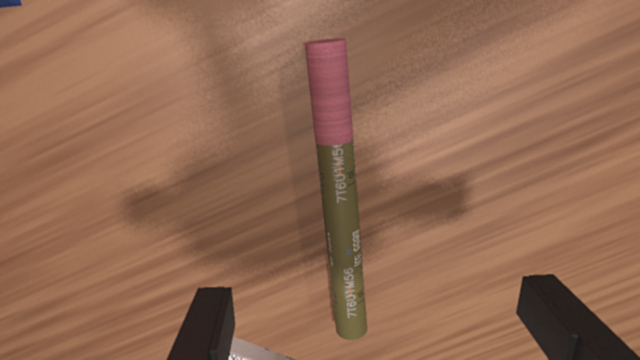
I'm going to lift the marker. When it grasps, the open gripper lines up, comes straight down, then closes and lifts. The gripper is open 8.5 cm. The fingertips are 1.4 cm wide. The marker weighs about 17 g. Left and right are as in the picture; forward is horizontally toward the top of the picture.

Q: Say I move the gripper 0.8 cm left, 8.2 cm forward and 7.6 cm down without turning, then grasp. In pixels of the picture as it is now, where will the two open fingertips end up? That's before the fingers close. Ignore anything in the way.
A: (224, 6) and (443, 2)

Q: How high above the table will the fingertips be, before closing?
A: 0.3 cm

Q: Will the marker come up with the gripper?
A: No.
